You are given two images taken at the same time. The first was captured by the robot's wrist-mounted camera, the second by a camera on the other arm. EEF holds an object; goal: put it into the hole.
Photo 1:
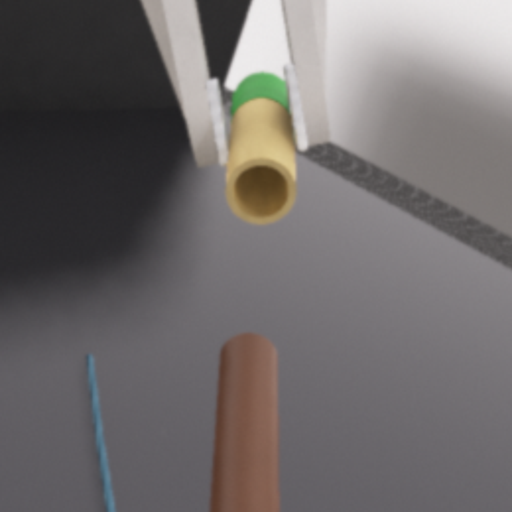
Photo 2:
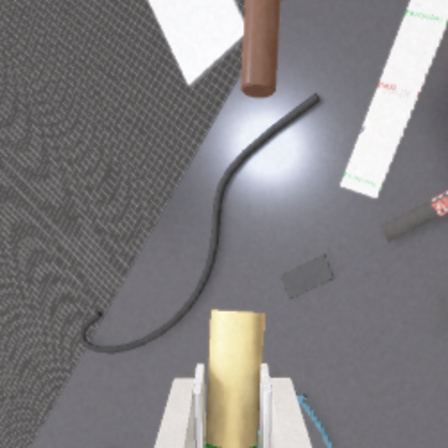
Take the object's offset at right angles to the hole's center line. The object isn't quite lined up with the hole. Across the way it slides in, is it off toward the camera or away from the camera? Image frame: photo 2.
away
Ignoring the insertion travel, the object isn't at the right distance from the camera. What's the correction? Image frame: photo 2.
Bring it closer to the camera.
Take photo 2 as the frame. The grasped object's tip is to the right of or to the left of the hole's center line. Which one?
Right
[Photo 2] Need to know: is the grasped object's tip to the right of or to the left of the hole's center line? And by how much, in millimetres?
Right, 2.1 mm
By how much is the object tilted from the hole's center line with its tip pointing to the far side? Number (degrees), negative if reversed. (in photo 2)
0.1
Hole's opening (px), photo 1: (260, 191)
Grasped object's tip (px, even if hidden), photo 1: (248, 356)
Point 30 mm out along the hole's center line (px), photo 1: (260, 264)
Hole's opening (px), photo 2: (238, 311)
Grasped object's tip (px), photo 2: (258, 91)
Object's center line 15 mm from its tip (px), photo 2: (261, 26)
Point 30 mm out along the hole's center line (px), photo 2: (244, 186)
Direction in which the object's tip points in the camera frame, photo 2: [-0.05, 0.99, 0.10]
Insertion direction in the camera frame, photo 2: [-0.05, 0.99, 0.09]
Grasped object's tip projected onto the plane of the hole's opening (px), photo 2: (246, 312)
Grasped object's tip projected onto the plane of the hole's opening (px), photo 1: (252, 209)
